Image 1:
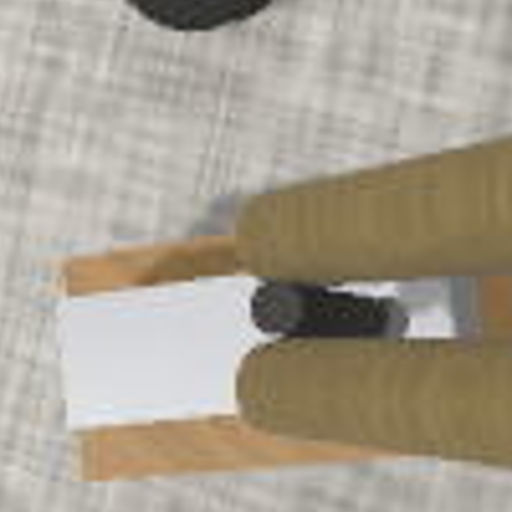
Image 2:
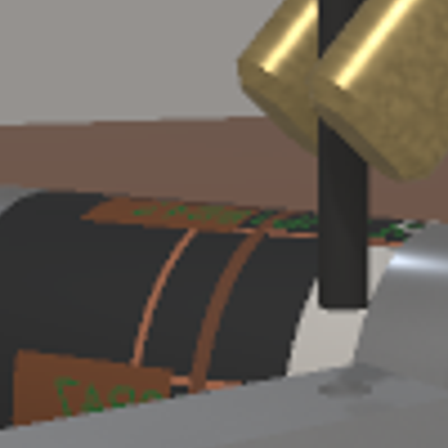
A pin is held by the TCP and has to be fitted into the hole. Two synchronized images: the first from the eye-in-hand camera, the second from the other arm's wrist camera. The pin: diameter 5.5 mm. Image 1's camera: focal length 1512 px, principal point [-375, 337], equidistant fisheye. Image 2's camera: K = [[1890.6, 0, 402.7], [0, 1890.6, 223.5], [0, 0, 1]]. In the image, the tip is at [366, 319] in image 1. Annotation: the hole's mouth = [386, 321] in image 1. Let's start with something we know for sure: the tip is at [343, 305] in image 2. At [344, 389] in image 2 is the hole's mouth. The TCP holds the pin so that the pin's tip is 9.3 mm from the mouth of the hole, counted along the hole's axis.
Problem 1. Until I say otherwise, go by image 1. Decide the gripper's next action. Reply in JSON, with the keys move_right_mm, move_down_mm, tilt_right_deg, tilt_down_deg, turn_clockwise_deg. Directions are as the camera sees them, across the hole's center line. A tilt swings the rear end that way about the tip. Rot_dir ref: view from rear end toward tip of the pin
{"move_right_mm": 0.2, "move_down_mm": 0.0, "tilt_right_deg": 0, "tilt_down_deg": 0, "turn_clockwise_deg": 0}

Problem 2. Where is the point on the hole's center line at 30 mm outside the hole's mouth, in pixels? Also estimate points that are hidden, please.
[320, 313]

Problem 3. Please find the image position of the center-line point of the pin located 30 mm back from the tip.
[293, 309]

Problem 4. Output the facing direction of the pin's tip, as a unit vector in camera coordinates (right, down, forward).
[0.68, 0.02, 0.74]

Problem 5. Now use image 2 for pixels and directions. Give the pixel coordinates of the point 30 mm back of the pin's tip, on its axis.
[343, 25]

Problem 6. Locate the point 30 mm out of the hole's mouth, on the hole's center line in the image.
[344, 113]

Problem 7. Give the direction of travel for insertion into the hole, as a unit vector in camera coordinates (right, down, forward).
[-0.01, 0.98, 0.18]

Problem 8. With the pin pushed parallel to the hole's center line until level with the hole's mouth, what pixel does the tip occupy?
[343, 389]

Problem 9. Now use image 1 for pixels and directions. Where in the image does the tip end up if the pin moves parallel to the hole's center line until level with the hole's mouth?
[385, 321]
